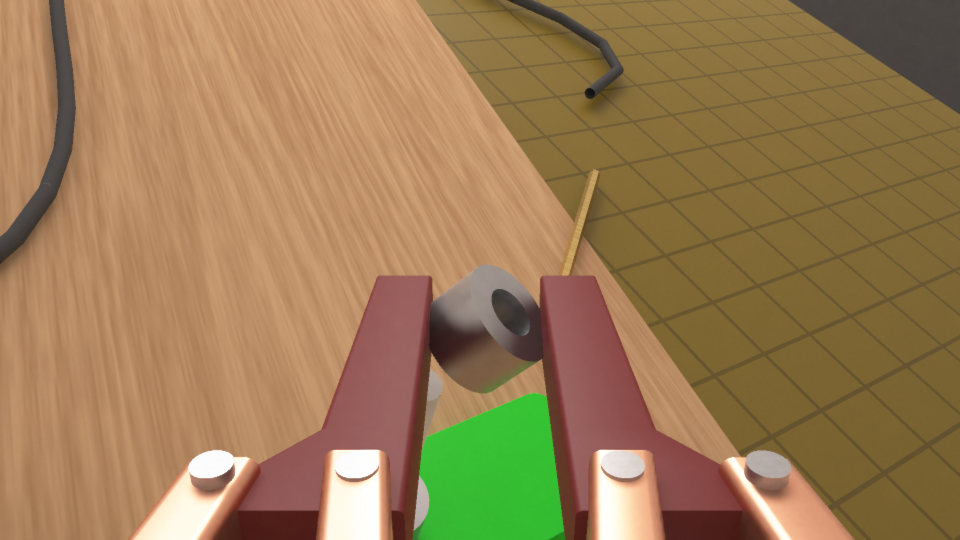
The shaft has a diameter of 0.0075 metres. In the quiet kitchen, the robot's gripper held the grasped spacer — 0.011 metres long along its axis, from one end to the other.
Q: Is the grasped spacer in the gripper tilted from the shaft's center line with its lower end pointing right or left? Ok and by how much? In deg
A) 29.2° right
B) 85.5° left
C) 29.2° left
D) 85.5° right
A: C

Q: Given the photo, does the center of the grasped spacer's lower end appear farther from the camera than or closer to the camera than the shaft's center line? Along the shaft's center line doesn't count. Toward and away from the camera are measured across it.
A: farther
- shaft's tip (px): [420, 383]
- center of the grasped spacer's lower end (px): [463, 345]
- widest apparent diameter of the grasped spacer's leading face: 107 px
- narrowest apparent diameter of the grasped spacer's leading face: 60 px
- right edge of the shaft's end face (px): [442, 390]
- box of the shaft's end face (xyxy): [398, 366, 442, 401]
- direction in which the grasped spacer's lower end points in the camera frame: [-0.69, 0.53, 0.50]
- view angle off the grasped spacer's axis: 56.0°
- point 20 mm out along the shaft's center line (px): [446, 299]
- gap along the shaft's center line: 10 mm
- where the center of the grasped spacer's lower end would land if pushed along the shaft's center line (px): [450, 383]
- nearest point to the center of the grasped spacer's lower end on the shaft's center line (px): [432, 345]
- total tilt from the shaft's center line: 29.6°
